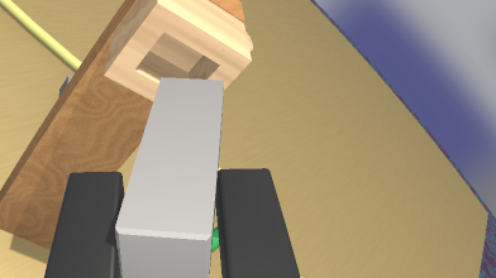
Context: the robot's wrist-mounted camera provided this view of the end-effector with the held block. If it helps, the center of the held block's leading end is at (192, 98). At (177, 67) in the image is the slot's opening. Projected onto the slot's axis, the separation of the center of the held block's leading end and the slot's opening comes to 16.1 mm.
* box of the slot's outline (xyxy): [134, 31, 220, 100]
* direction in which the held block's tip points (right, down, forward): [0.12, -0.58, 0.80]
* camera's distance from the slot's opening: 14.9 cm
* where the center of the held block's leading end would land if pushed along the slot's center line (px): (191, 63)
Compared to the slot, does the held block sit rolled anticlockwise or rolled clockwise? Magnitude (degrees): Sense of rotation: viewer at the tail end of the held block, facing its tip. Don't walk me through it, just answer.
anticlockwise, 35°
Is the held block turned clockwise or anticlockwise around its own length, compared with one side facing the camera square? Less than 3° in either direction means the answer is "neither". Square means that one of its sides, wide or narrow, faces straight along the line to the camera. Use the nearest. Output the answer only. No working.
anticlockwise
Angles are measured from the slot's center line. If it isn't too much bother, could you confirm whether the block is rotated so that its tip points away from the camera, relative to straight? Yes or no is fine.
Yes
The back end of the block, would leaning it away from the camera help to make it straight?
Yes
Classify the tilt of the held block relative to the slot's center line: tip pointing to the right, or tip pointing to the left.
right
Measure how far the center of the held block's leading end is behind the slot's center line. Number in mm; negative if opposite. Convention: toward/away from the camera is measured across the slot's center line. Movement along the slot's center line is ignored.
-1.2
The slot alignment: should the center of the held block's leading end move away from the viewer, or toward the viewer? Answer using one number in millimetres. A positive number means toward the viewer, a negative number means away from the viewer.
-1.2
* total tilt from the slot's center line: 11°
